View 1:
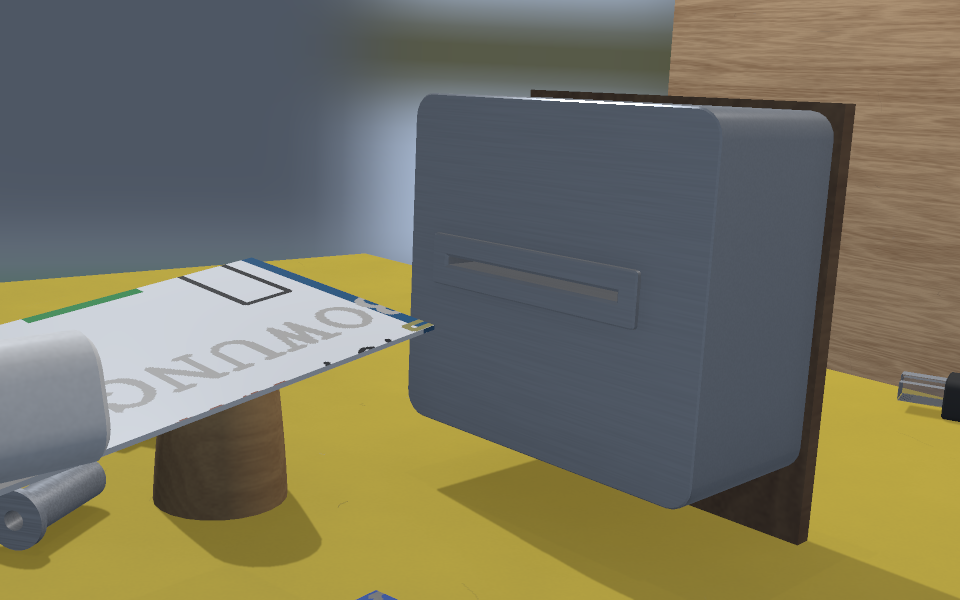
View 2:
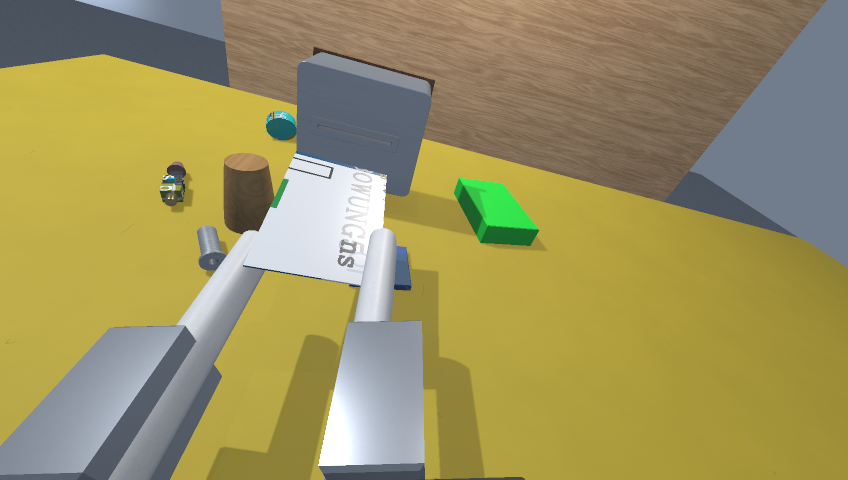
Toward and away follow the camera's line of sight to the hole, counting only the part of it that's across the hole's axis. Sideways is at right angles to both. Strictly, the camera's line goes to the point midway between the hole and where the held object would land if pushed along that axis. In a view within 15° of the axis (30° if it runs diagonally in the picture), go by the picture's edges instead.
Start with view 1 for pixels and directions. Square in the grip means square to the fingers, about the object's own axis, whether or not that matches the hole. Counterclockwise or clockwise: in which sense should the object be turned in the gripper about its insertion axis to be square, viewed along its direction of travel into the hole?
Counterclockwise
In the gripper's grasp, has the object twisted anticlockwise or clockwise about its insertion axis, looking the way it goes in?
Clockwise
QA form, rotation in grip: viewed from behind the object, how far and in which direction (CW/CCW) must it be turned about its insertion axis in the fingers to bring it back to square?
20° CCW
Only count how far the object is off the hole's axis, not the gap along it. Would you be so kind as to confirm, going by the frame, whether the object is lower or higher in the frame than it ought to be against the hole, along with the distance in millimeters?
Higher, 2.1 mm
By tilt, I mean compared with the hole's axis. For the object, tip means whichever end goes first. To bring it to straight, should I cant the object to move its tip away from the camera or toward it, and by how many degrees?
Tip toward the camera, 3°
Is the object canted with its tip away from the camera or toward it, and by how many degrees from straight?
Tip away from the camera, 3°
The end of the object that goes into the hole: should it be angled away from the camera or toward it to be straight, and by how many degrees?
Toward the camera, 3°
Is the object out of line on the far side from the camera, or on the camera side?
On the camera side, 3.6 mm.
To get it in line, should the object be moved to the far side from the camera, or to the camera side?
To the far side from the camera, 3.6 mm.
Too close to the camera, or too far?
Too close.
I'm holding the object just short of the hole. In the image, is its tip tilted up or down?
Up
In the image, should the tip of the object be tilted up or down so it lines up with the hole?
down
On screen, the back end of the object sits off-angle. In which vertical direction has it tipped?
Down
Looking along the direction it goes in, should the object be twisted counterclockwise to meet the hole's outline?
Yes.
